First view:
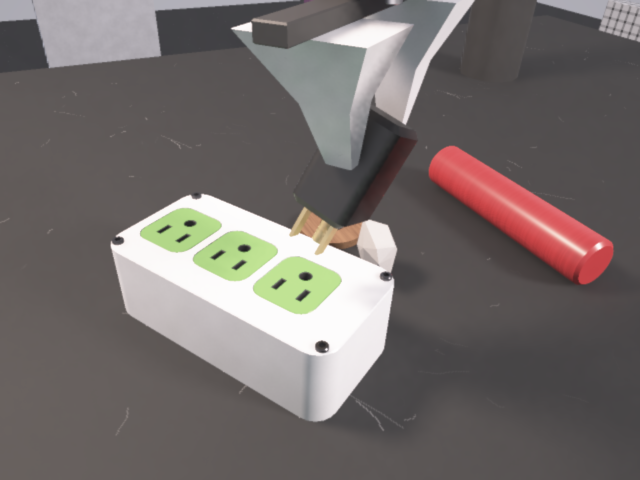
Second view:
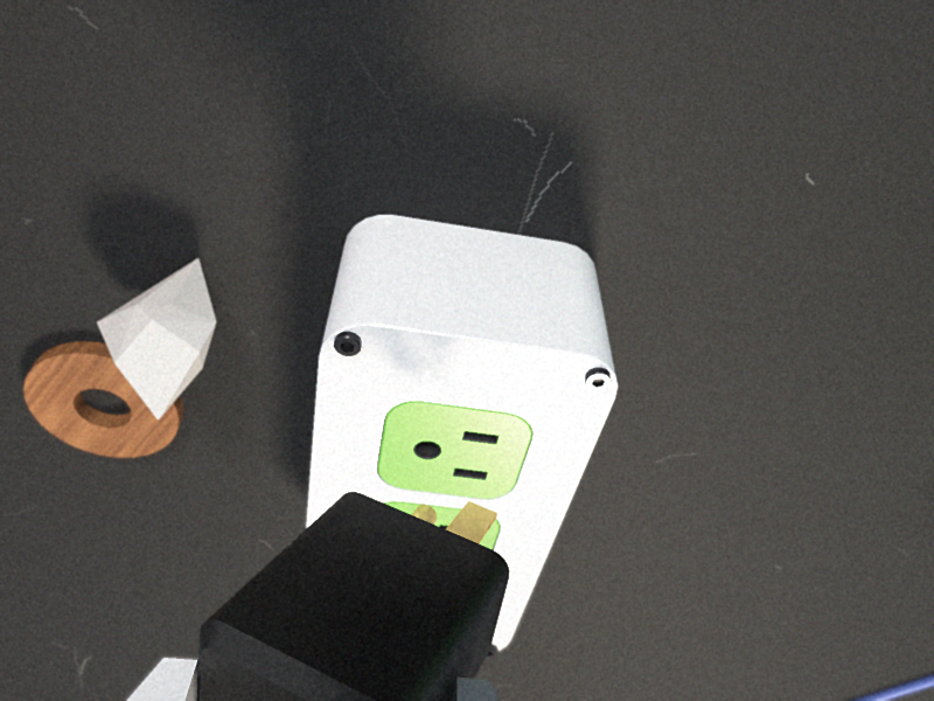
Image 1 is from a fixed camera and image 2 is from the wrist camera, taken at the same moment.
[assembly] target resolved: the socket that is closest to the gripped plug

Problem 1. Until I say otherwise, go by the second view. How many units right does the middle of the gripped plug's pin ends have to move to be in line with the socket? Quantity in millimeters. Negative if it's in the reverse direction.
-0.6

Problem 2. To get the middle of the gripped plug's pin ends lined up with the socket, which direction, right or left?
Left

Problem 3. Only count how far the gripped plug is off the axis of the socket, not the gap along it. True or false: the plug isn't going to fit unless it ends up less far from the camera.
False

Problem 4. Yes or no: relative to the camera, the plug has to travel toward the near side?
No

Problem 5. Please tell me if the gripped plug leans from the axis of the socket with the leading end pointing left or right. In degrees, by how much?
Right, 23°

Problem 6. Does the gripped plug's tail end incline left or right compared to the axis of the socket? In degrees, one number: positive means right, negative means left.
-23

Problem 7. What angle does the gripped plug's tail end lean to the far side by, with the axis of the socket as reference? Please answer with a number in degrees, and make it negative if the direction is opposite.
-20

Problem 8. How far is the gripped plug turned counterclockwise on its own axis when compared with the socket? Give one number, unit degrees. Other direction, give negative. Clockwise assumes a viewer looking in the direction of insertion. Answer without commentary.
3

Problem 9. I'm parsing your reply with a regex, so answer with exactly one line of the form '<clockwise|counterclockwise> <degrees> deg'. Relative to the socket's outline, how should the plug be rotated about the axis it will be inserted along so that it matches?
clockwise 3 deg
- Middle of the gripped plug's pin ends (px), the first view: (310, 243)
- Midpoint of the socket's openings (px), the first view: (297, 283)
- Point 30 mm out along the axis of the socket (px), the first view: (299, 225)
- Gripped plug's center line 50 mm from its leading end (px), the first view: (375, 133)
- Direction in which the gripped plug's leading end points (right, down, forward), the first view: [-0.49, 0.82, 0.31]
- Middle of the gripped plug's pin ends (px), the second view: (453, 524)
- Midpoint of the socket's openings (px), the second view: (453, 453)
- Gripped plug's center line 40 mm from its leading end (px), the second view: (350, 656)
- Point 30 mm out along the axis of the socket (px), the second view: (449, 568)
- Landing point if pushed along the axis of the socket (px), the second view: (456, 436)
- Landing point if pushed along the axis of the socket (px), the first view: (309, 288)

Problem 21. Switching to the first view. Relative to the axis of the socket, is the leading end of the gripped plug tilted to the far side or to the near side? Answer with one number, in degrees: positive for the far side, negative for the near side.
-14
